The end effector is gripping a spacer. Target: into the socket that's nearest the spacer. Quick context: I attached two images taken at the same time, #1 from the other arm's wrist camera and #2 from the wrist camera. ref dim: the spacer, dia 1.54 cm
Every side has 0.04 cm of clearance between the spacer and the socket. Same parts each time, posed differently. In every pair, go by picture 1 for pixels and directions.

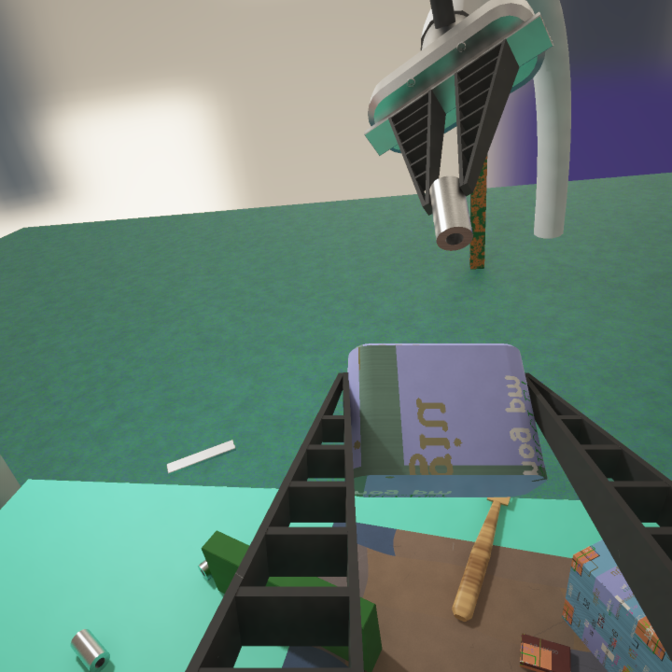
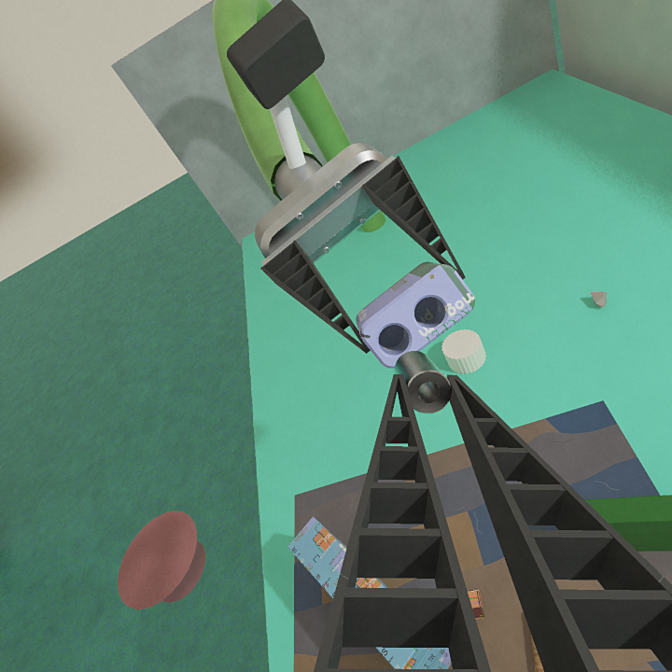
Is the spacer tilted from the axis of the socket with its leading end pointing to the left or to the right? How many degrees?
0 degrees

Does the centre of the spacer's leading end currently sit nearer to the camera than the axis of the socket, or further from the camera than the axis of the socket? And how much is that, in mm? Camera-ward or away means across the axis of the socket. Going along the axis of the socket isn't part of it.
0.0 mm

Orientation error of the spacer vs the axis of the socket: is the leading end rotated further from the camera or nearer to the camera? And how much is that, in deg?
0 degrees

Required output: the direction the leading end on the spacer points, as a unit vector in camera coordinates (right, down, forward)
[0.00, 0.86, -0.50]

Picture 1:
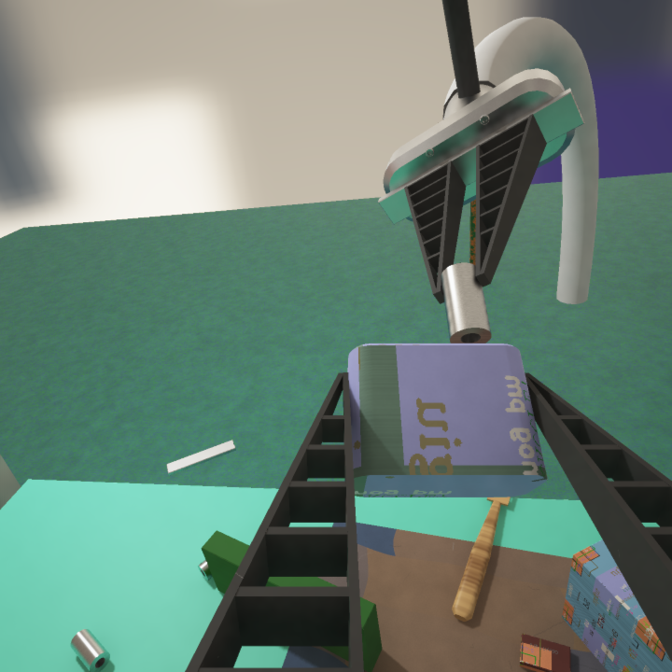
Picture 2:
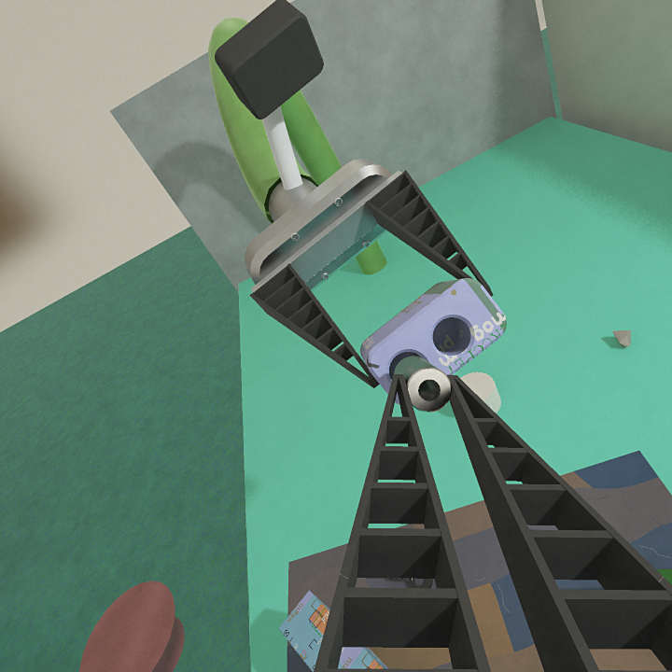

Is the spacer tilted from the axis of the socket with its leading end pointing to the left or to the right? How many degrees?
0 degrees

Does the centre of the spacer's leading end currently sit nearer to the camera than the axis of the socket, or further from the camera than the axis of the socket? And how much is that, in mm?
0.0 mm

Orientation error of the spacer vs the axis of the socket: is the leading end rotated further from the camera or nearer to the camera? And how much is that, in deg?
0 degrees

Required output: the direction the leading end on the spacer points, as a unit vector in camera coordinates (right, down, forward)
[0.00, 0.86, -0.51]

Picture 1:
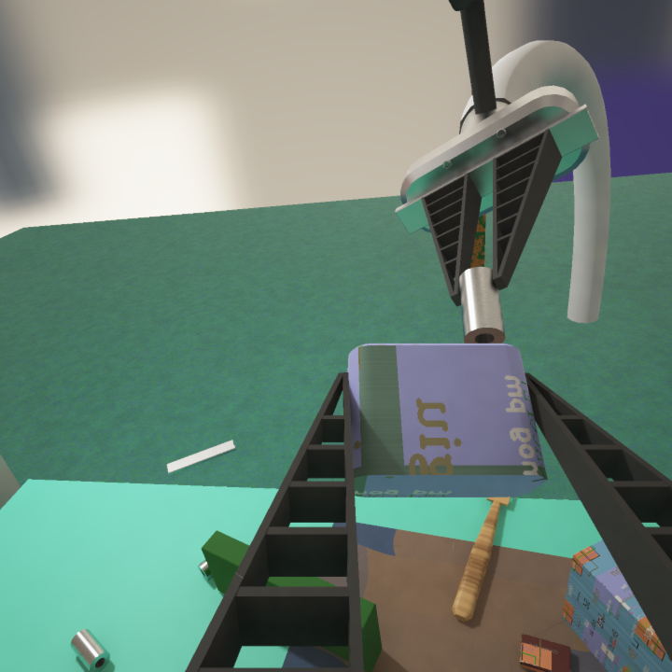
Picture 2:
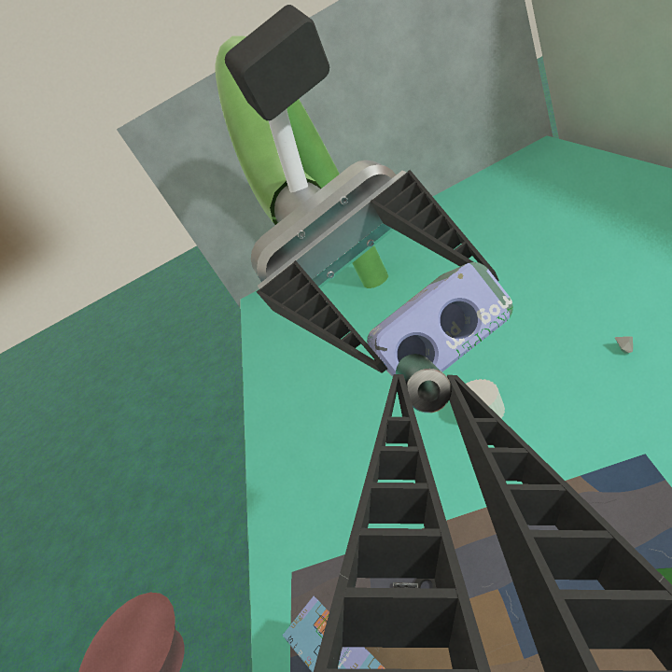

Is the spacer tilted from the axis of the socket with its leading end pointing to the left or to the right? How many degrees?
Left, 3 degrees

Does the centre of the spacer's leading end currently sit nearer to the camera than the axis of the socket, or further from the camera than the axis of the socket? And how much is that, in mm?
Further, 5.2 mm

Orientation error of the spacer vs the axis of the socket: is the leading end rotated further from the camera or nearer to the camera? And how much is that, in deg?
Nearer, 5 degrees

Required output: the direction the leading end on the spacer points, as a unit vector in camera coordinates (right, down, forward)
[-0.08, 0.83, -0.55]

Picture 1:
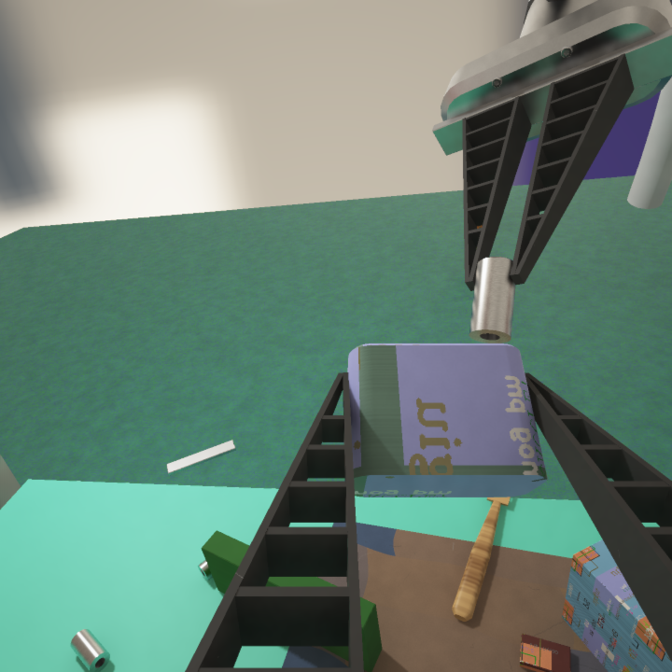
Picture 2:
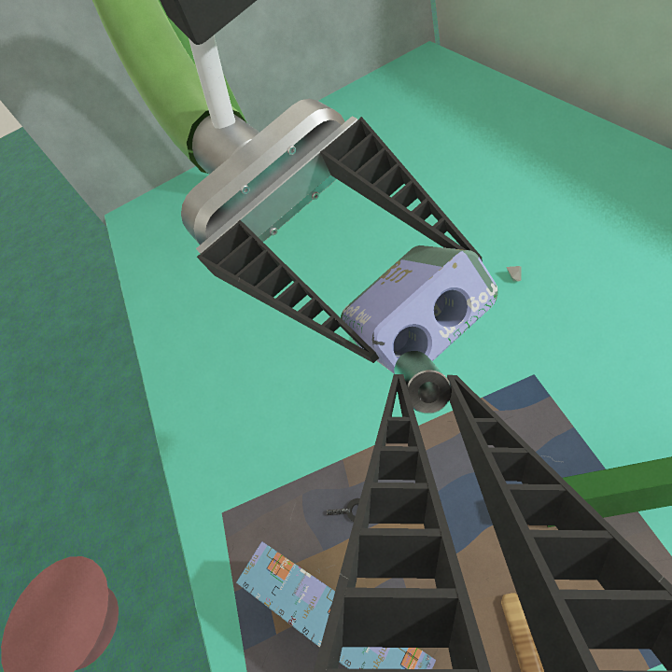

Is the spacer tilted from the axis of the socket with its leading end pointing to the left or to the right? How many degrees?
Left, 14 degrees

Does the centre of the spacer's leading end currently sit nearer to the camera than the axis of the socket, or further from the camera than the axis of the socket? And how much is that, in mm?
Further, 4.2 mm

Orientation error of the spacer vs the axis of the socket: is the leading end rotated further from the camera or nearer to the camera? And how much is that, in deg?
Further, 9 degrees

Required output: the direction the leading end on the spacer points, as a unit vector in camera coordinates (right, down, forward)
[-0.19, 0.94, -0.30]

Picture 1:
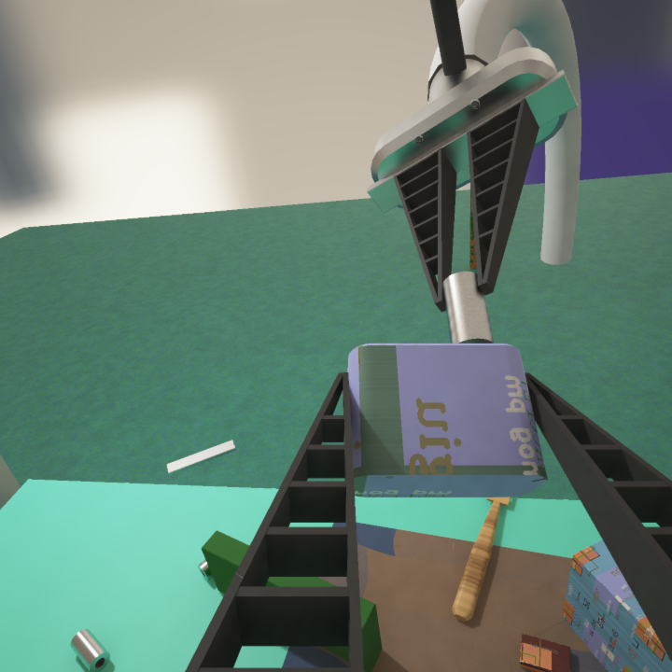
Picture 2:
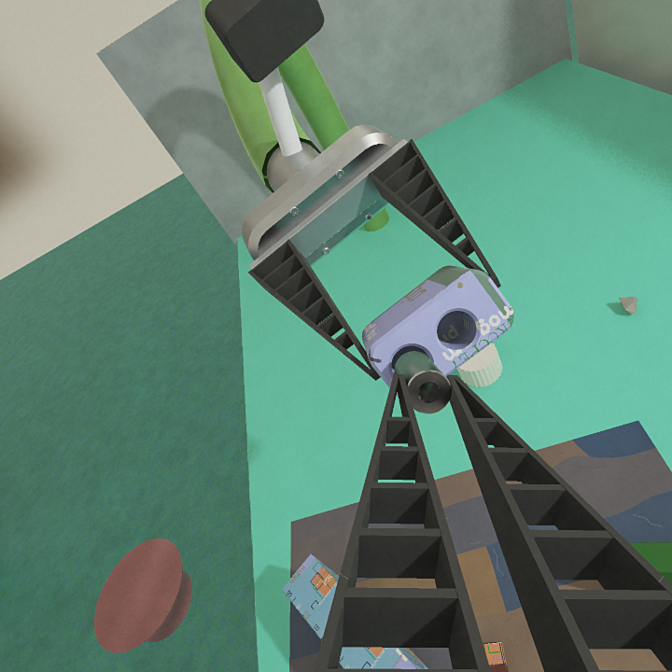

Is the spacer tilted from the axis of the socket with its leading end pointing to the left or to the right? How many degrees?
0 degrees

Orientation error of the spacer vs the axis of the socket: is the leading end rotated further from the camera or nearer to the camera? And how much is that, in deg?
0 degrees

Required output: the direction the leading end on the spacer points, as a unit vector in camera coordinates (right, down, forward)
[0.00, 0.87, -0.50]

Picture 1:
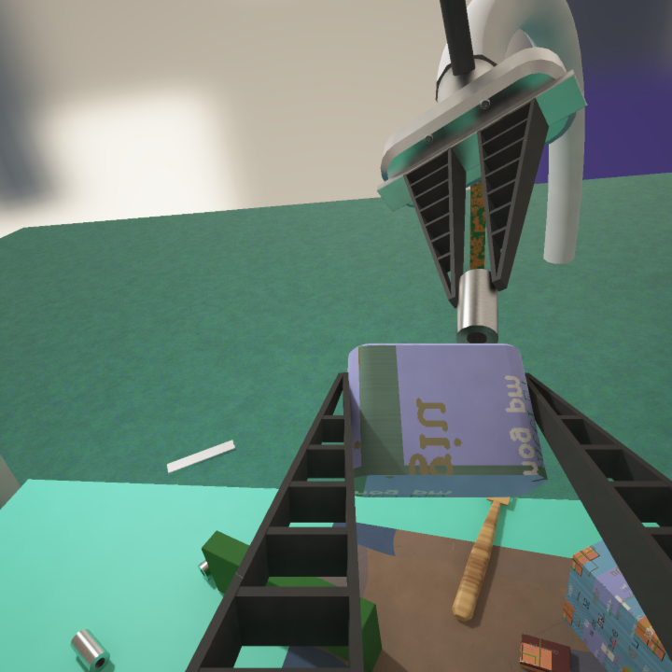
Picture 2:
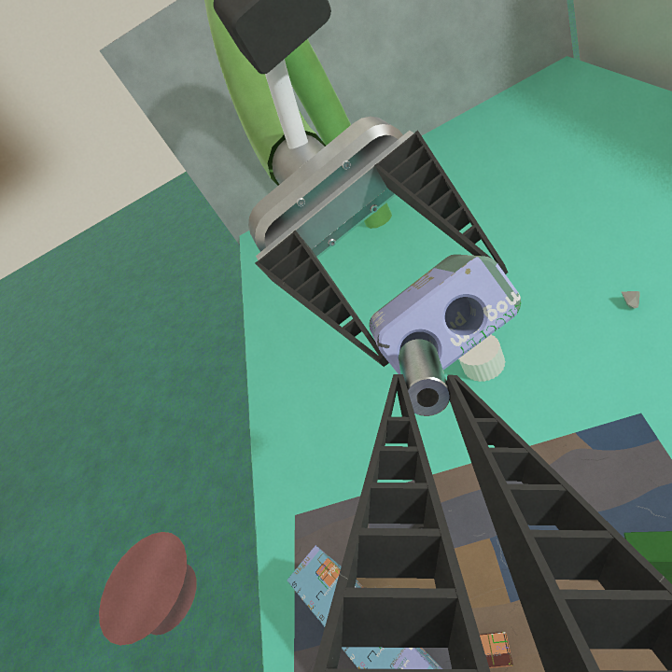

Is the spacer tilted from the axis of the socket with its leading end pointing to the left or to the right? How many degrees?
Left, 8 degrees

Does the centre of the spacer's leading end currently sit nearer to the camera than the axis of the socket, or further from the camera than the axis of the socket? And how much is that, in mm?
Nearer, 0.8 mm

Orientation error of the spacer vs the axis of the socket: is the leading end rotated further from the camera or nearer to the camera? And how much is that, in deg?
Nearer, 12 degrees

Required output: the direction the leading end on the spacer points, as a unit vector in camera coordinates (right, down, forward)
[-0.20, 0.76, -0.62]
